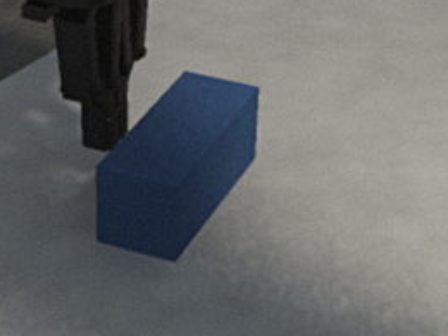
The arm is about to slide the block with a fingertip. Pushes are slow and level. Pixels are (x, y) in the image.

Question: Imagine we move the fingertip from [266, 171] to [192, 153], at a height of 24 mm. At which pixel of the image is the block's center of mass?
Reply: [180, 162]

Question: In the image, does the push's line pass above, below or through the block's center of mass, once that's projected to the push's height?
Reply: Through it

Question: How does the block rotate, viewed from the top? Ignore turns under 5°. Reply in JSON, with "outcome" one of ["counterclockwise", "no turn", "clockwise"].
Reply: {"outcome": "no turn"}
